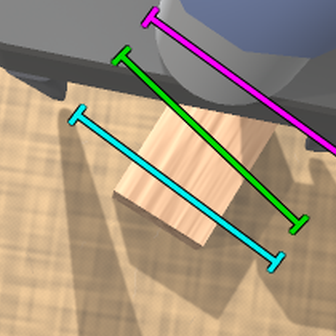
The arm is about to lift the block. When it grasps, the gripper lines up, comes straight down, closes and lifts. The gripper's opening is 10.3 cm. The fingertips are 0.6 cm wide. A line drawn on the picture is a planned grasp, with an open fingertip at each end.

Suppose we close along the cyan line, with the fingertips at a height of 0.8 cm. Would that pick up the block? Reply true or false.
true
